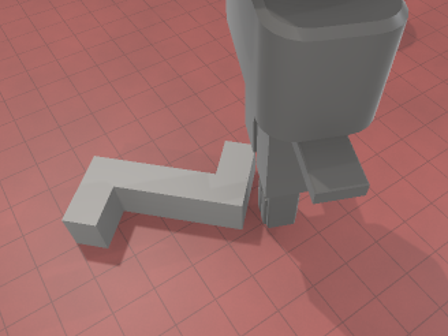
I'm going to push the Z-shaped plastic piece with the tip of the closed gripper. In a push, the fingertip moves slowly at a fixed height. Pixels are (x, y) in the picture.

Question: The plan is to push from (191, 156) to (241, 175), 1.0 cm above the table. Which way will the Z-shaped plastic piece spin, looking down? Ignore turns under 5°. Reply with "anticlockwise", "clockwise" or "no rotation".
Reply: clockwise

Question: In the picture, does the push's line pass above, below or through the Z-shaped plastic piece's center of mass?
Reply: Above it

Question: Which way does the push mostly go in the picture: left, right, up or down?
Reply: right
